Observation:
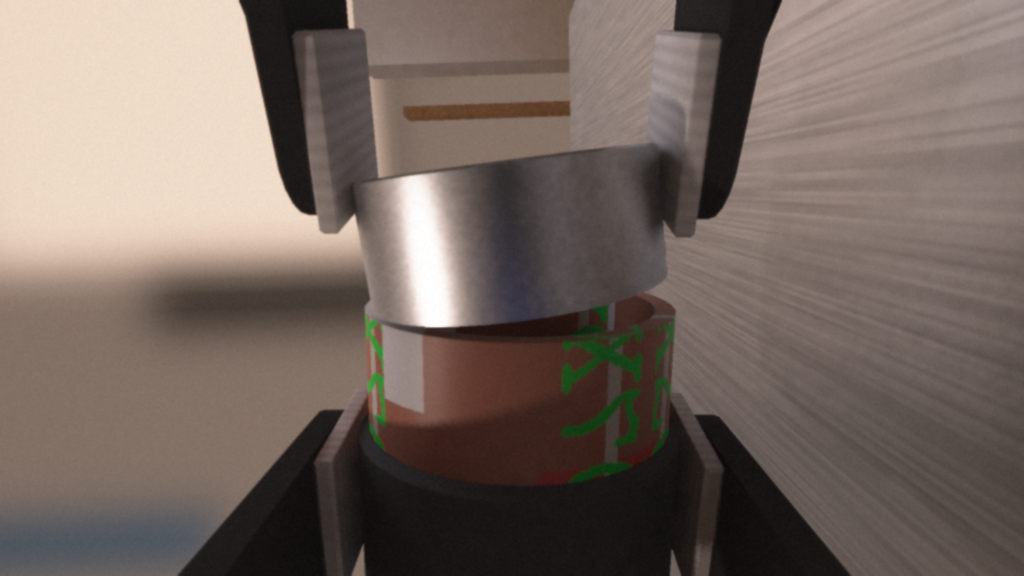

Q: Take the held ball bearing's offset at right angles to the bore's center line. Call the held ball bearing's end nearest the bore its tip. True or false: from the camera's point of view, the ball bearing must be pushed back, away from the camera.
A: True
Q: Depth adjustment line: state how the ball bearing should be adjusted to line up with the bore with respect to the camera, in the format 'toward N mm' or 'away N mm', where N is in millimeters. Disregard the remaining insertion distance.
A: away 7.2 mm
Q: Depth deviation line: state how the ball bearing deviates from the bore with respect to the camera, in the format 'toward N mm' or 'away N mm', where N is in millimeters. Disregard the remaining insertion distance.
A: toward 7.2 mm
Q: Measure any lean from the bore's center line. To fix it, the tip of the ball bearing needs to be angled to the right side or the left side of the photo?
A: It needs to be angled to the left side.
